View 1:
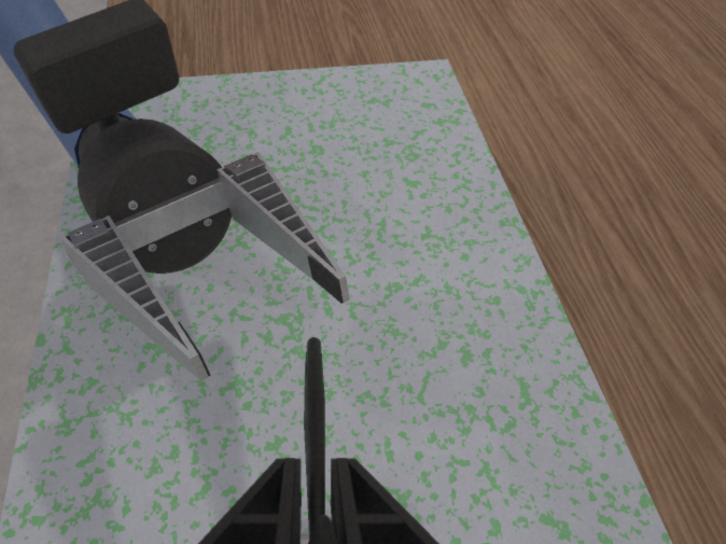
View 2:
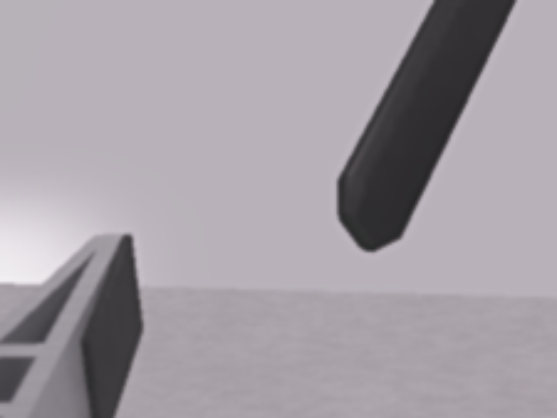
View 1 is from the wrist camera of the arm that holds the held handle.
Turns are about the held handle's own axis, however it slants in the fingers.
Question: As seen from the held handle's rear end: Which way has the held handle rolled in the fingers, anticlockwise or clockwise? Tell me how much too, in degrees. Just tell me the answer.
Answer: Clockwise, 5°

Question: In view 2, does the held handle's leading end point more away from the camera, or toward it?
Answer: Toward

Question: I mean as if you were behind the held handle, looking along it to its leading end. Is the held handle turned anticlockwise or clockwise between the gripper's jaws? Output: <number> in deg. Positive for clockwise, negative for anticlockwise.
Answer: +5
